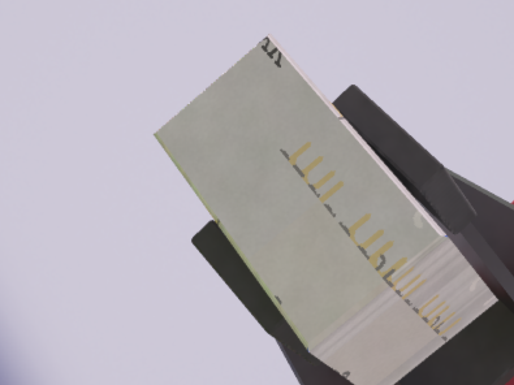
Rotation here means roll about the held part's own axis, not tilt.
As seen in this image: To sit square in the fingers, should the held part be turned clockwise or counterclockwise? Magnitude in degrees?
Counterclockwise, 4.4°
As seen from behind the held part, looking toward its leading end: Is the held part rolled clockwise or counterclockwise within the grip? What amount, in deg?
Counterclockwise, 4.4°
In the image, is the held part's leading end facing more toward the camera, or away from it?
Toward
